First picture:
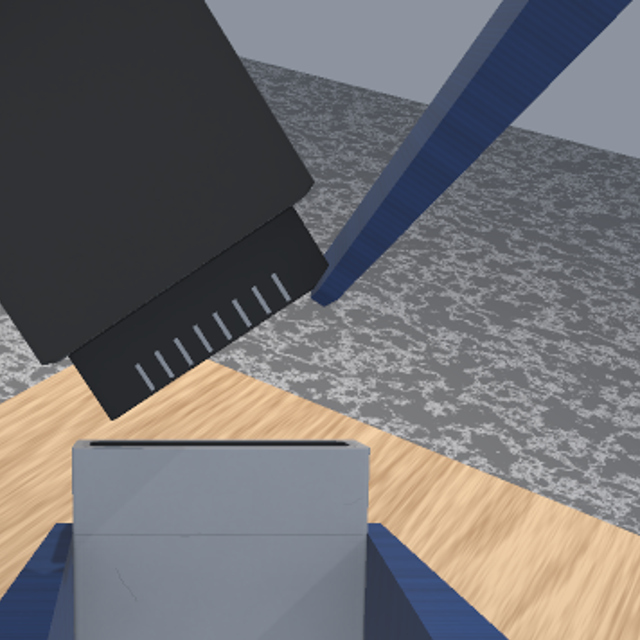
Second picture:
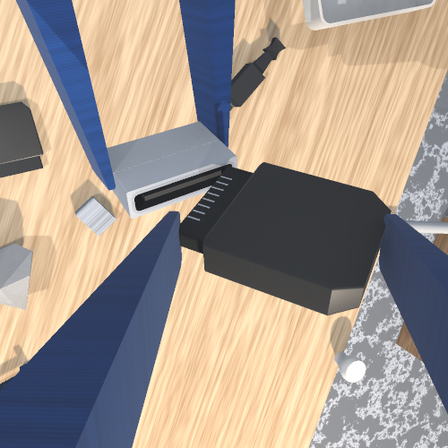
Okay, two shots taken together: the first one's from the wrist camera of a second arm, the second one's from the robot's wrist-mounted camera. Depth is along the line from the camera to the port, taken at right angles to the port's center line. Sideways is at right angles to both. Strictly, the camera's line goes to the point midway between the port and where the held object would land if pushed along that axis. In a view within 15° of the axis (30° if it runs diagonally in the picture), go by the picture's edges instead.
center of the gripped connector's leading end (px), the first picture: (221, 348)
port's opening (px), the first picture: (218, 443)
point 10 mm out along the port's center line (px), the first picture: (219, 361)
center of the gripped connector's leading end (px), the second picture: (204, 202)
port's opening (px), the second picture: (185, 186)
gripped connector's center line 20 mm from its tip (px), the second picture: (271, 223)
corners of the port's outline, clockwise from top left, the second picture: (133, 195), (232, 162), (232, 178), (136, 212)
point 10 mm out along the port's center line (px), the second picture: (201, 205)
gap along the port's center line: 11.6 mm
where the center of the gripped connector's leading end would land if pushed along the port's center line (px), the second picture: (185, 180)
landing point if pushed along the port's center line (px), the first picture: (220, 445)

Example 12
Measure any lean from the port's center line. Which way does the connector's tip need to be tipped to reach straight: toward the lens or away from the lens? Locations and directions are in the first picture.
Toward the lens, by 3°.

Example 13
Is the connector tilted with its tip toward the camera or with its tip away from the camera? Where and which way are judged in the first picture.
It's tilted 3° with its tip away from the camera.

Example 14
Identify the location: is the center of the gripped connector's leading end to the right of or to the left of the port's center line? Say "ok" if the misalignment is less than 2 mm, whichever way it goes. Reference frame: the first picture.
ok

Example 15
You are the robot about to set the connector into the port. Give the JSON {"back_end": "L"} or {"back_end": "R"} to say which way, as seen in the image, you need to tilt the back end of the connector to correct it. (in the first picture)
{"back_end": "R"}

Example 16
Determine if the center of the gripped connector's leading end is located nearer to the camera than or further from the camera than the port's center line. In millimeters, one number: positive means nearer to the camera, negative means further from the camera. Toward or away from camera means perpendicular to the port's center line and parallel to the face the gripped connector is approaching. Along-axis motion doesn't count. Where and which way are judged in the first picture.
2.2

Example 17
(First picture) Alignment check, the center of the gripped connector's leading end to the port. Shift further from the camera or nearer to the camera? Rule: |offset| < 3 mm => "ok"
ok
